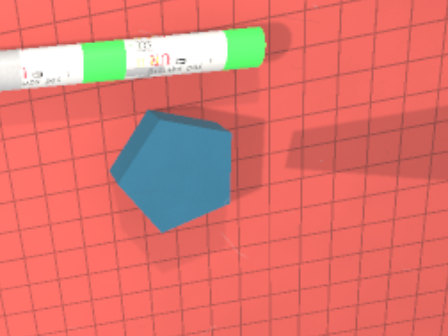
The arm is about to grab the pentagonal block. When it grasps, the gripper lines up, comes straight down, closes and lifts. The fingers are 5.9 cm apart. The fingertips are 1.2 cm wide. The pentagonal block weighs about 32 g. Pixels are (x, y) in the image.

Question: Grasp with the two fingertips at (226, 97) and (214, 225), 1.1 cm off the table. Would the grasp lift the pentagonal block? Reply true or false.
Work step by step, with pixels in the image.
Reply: Way in: clear.
The fingers overlap it by 1.0 cm from their tips.
Width at the pads: 3.6 cm
Once gripped, the pads press on it about 20° from head-on.
Weight: about 32 g
Center of mass: (173, 169), 2.0 cm horizontally from the middle of where it's gripped
The pads can hold that.
Answer: true
